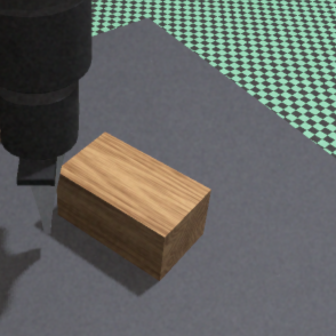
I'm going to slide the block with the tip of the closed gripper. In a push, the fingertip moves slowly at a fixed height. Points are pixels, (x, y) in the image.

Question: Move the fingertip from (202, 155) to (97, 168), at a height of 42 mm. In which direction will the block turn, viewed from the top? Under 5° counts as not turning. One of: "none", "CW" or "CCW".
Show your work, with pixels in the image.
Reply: In the image, it goes mostly left.
The center of mass is at (130, 202). Projected to the push's height, it's at (131, 187).
The push's line passes above the center of mass.
Pushing left, above the center of mass, turns it counterclockwise.
Answer: CCW
